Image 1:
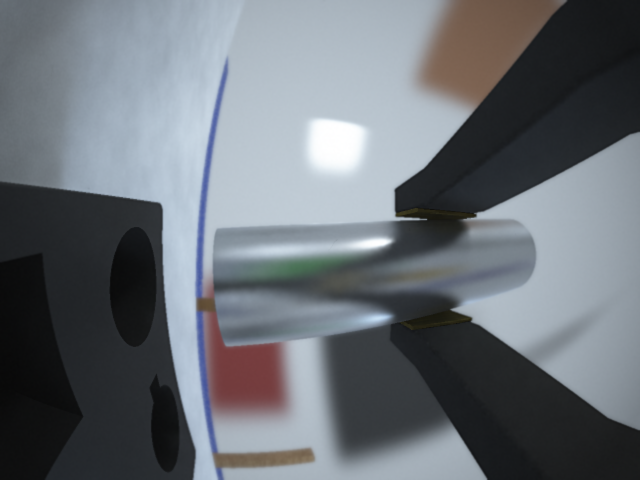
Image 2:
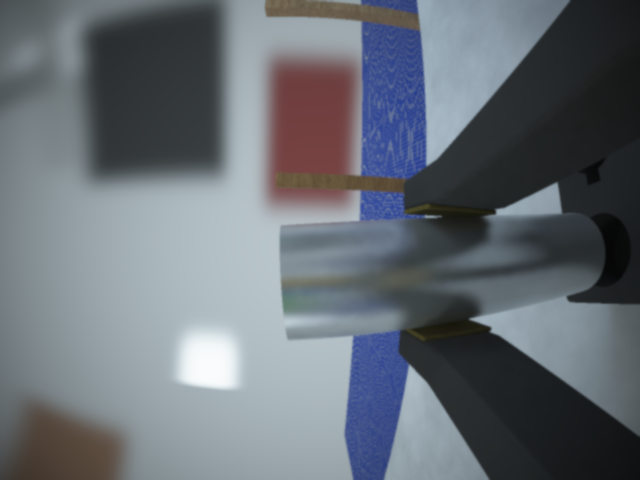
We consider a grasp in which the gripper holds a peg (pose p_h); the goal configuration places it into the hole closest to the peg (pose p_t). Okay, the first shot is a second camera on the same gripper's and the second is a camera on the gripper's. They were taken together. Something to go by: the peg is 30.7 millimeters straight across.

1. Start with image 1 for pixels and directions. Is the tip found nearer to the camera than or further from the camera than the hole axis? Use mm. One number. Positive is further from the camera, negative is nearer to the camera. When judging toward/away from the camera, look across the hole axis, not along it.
-2
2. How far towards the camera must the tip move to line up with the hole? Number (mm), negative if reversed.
-2
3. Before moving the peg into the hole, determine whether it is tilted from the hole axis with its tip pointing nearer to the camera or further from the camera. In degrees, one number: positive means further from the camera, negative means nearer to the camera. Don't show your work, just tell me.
1
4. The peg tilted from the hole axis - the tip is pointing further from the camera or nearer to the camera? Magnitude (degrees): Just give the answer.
further, 1 degree
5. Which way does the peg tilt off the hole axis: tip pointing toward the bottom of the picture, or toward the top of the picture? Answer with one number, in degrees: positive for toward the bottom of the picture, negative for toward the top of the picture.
5
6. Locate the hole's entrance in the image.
(137, 287)
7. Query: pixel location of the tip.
(222, 287)
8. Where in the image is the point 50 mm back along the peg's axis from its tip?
(395, 271)
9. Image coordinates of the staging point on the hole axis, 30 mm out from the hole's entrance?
(242, 291)
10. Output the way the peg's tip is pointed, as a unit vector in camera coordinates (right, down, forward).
[-0.96, 0.06, -0.26]
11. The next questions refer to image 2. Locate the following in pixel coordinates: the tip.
(575, 252)
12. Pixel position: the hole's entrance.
(602, 249)
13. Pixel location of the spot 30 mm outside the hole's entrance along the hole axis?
(565, 249)
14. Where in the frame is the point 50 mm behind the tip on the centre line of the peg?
(480, 265)
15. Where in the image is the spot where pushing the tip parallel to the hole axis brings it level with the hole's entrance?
(604, 252)
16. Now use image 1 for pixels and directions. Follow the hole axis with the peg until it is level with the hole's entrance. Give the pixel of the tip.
(135, 283)
